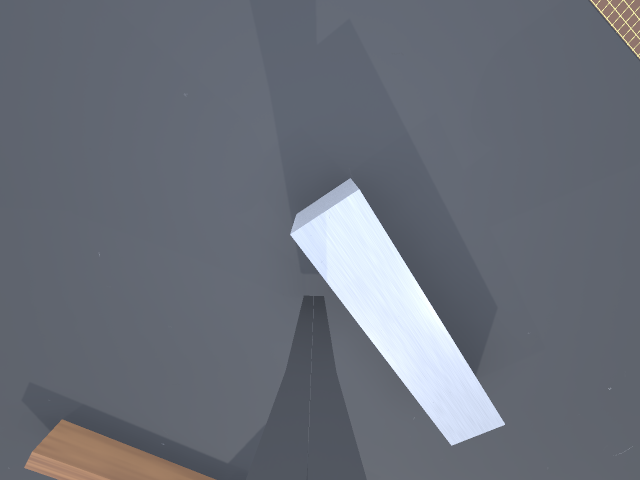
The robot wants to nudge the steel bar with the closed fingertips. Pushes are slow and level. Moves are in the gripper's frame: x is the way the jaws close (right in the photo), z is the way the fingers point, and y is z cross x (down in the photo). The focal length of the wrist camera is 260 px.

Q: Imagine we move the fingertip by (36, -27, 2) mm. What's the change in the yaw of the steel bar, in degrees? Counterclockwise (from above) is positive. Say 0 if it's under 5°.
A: -20
